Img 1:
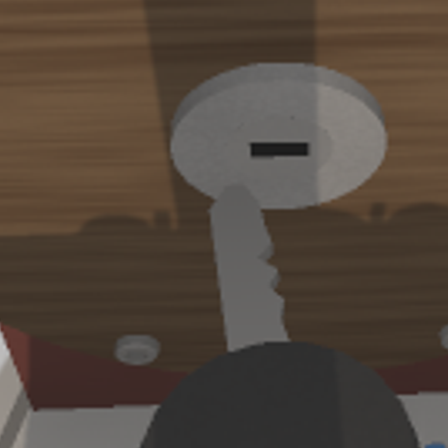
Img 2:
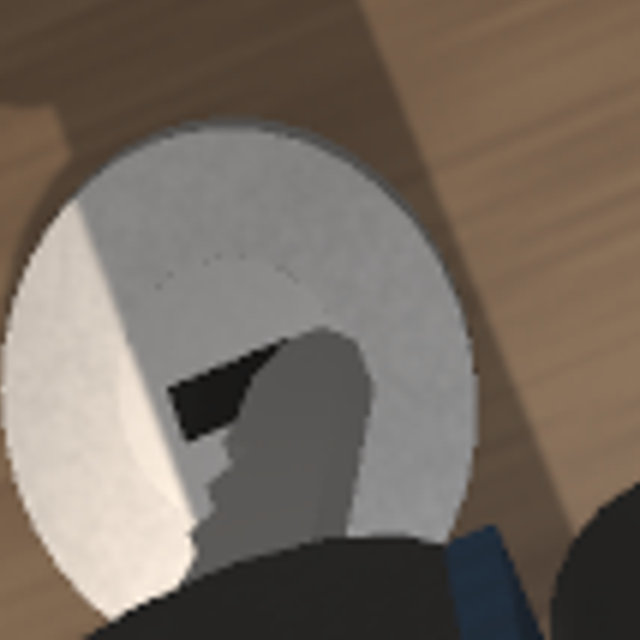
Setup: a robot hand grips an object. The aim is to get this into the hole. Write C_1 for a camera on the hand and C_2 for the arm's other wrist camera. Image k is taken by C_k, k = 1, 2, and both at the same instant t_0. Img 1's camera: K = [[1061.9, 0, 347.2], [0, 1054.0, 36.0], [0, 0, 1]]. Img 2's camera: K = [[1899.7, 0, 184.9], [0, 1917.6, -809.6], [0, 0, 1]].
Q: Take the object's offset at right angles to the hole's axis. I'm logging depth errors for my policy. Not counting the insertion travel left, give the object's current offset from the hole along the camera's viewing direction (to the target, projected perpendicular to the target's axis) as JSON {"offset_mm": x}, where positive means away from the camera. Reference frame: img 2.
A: {"offset_mm": -4}
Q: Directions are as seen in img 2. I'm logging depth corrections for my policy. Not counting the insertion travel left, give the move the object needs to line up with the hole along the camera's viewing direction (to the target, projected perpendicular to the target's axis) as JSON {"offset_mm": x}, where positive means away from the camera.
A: {"offset_mm": 4}
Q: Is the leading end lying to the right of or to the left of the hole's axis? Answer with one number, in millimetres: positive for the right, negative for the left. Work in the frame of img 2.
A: 4
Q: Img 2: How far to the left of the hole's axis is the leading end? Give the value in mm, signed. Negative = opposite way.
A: -4
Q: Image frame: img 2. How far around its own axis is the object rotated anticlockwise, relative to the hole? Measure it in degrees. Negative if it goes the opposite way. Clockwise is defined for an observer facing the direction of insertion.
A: 0
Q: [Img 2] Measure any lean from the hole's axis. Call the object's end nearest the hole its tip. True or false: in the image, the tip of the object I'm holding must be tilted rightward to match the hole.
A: False
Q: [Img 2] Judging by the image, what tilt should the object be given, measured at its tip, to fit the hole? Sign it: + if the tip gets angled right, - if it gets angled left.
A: -4°
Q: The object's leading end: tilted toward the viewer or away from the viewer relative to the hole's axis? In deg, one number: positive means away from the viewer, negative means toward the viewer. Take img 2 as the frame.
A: -8
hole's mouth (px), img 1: x=279, y=149
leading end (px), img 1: x=235, y=190
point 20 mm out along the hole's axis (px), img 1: x=284, y=309
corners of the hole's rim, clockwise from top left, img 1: x=249, y=143, x=309, y=141, x=308, y=155, x=250, y=157
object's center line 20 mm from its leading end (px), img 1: x=260, y=349
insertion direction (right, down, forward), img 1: [-0.07, -0.73, 0.68]
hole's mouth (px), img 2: x=236, y=390
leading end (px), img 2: x=313, y=355
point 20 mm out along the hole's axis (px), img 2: x=198, y=568
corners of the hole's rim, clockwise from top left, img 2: x=166, y=387, x=286, y=337, x=306, y=393, x=185, y=443
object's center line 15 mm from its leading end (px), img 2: x=267, y=530
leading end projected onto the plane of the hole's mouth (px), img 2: x=317, y=325
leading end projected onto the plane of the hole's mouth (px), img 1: x=235, y=157
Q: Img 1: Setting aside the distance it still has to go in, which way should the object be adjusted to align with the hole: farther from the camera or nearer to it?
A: Nearer
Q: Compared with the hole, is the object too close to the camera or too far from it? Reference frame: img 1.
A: Too far
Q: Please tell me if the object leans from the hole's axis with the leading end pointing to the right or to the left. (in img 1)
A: left
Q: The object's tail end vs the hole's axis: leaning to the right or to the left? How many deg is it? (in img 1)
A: 7 deg right
